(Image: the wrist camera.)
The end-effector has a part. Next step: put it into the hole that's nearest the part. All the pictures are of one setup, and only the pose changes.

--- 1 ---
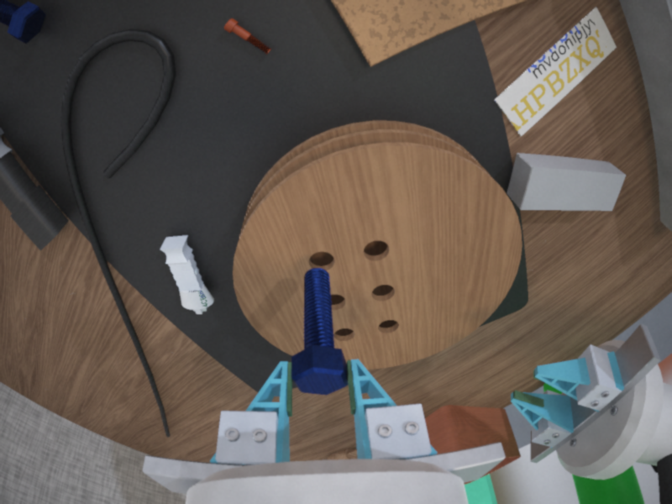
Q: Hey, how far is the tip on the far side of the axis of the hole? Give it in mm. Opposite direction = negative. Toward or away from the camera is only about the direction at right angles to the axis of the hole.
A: -5

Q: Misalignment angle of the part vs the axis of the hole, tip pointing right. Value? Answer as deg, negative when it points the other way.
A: 0
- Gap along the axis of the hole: 16 mm

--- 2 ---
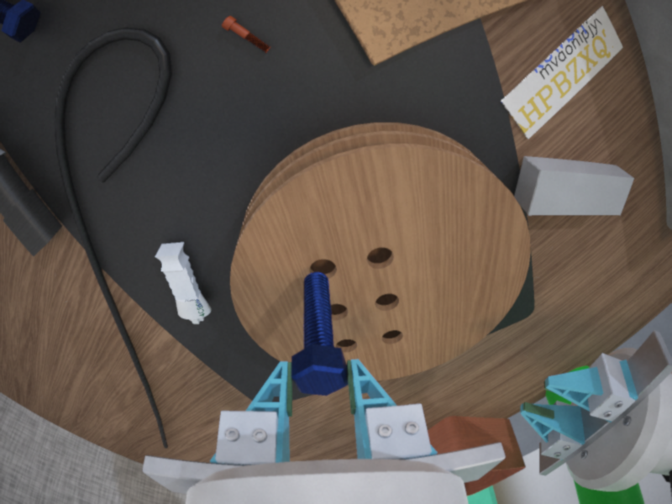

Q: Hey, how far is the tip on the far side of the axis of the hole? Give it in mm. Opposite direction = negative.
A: 0

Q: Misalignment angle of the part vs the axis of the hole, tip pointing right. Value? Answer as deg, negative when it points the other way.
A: 0
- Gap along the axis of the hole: 7 mm

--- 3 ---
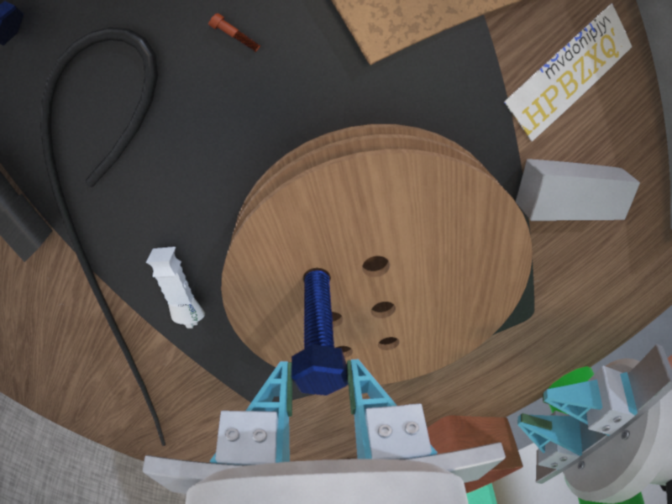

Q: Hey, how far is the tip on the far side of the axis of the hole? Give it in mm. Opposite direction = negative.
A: 0

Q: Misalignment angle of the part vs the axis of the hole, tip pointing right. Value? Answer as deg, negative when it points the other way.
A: 0
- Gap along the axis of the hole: 1 mm

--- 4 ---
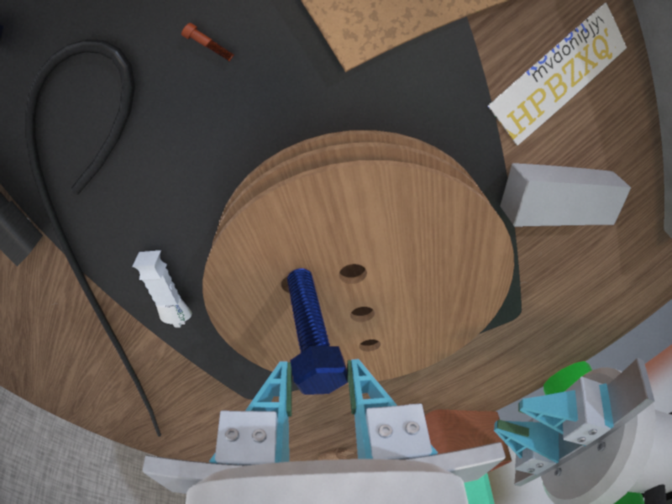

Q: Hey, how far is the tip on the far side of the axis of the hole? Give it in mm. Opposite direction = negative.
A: -6

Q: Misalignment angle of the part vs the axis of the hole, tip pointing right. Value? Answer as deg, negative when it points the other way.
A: -9
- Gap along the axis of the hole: 1 mm
